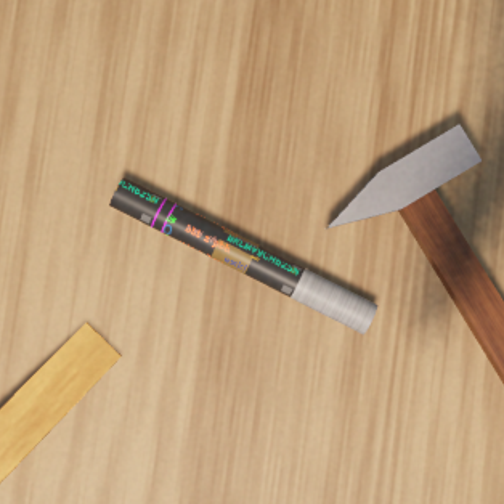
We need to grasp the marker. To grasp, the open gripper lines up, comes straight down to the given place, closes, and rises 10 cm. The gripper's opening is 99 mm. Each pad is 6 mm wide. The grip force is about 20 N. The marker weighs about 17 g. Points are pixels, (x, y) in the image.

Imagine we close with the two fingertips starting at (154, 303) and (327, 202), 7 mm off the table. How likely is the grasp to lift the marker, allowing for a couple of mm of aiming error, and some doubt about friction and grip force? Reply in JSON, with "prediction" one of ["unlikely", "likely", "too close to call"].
{"prediction": "too close to call"}
